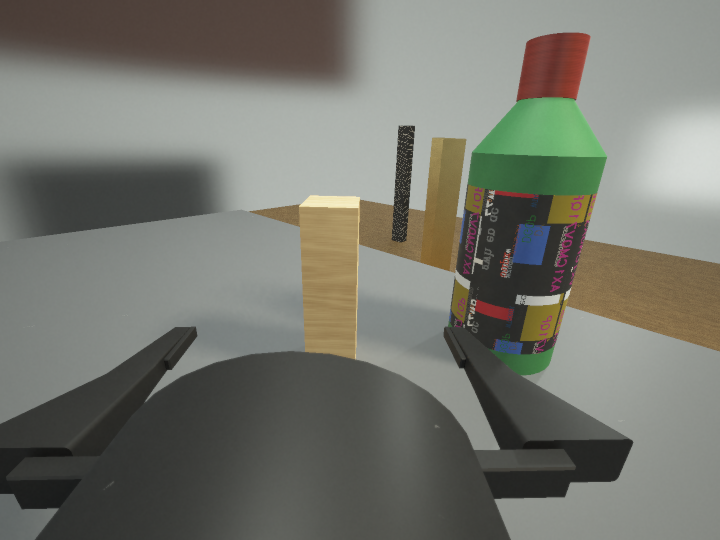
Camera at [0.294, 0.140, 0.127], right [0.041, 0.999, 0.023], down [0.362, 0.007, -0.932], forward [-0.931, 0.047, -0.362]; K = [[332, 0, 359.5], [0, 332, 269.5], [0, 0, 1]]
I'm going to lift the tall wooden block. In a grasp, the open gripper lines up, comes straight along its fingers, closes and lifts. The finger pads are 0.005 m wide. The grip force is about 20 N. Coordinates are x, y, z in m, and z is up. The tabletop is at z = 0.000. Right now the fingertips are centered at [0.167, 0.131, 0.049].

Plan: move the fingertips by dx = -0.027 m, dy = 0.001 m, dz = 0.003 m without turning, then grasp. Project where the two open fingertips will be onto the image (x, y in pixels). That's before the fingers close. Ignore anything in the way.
[219, 296] and [430, 297]

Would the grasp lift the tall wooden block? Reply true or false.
false

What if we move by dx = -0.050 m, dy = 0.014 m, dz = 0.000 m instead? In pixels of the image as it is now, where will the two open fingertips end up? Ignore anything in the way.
[257, 284] and [443, 285]

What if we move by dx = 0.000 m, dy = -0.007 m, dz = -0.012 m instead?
[185, 355] and [425, 354]

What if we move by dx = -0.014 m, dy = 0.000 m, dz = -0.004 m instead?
[210, 322] and [434, 322]

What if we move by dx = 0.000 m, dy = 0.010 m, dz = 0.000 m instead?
[221, 330] and [466, 331]
